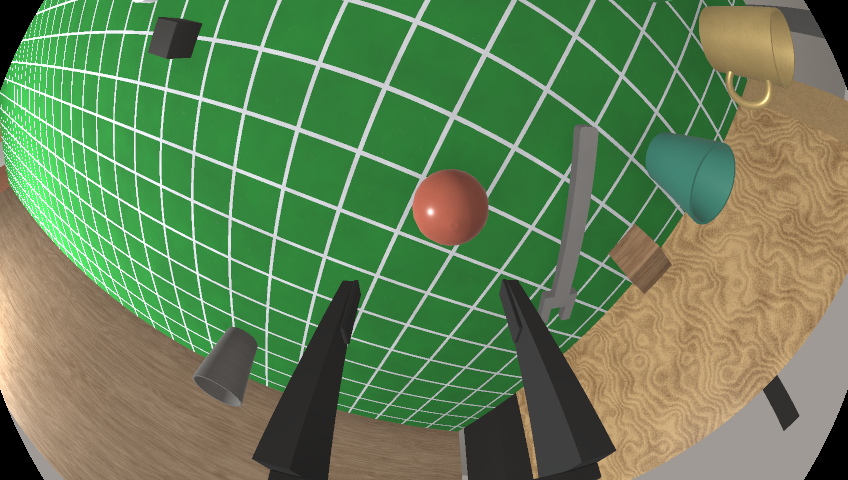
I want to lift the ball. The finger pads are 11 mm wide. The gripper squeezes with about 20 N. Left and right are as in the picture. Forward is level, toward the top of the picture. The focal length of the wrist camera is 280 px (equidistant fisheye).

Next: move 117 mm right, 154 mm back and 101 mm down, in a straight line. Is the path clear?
Yes.
